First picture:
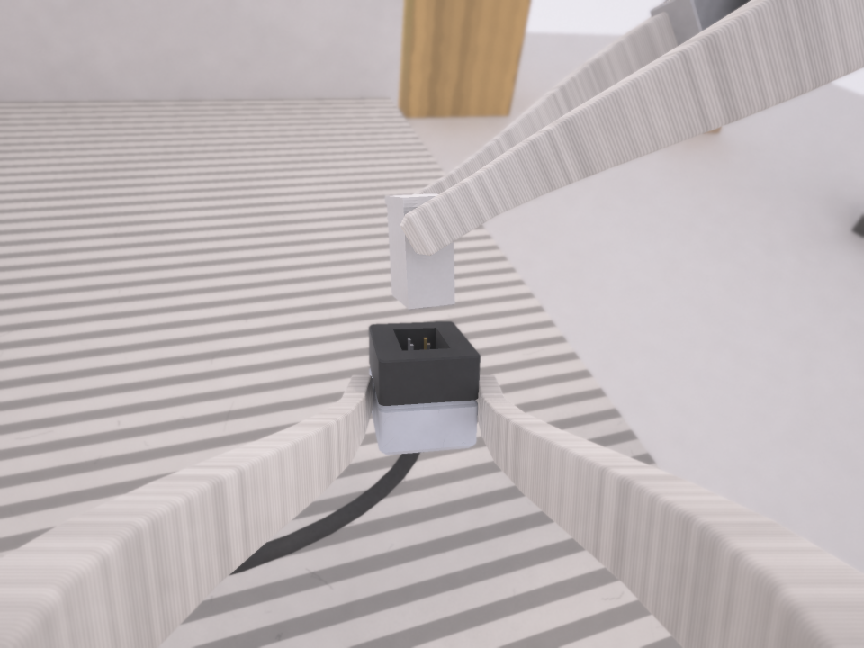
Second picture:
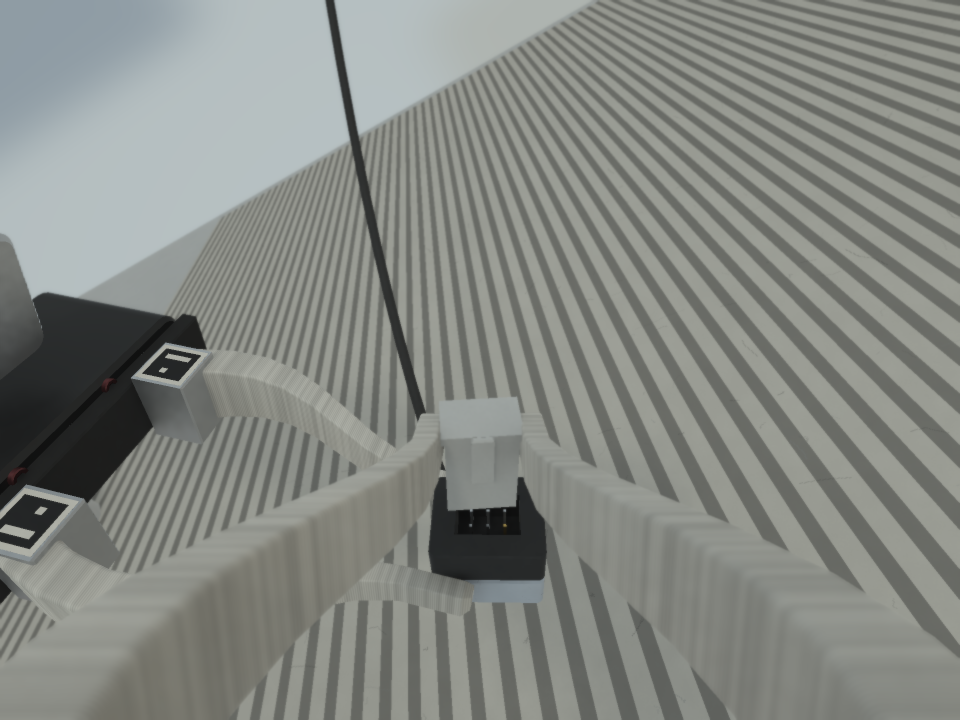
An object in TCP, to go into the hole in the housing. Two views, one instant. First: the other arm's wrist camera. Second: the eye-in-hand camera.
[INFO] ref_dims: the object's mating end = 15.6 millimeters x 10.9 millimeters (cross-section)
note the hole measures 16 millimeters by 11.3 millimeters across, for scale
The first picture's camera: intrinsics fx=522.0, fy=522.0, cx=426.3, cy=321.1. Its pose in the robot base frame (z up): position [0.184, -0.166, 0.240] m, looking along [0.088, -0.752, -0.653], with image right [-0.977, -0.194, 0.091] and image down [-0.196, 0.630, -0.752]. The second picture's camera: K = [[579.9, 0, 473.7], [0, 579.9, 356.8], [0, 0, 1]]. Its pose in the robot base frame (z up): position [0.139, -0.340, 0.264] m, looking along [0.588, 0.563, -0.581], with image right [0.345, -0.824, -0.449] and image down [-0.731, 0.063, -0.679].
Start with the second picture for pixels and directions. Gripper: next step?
Tilt the object's rear end 2° left and 3° closer to the camera, pivoting on its tip. Turn it 6° clockwise, as seen from its rear end. Move the object 1.6 mm right. Then push it straight in.
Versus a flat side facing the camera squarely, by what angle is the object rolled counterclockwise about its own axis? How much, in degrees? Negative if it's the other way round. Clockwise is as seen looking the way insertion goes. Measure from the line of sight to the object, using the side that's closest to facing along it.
5
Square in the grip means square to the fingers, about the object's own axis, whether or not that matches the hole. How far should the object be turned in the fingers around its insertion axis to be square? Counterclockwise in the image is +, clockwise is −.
-5°
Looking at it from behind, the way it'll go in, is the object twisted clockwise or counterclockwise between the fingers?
counterclockwise
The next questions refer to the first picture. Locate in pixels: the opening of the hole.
(420, 338)
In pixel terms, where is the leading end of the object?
(422, 300)
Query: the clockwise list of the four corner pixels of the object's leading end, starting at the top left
(391, 296), (433, 292), (455, 305), (408, 310)
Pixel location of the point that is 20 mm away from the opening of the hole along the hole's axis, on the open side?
(421, 257)
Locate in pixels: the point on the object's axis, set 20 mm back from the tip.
(418, 214)
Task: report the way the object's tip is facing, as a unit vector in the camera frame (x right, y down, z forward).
[0.04, 0.96, 0.27]
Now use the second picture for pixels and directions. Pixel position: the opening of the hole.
(487, 514)
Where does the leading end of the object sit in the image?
(479, 490)
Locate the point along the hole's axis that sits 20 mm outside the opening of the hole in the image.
(485, 463)
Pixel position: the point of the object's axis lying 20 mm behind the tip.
(480, 430)
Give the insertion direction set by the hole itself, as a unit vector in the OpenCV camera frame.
[0.04, 0.75, 0.66]
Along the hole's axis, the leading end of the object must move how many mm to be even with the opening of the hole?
9.9 mm
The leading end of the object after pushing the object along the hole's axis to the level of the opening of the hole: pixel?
(481, 514)
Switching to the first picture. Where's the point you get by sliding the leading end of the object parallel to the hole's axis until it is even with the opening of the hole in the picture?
(421, 340)
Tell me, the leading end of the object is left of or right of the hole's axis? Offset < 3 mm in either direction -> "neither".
neither
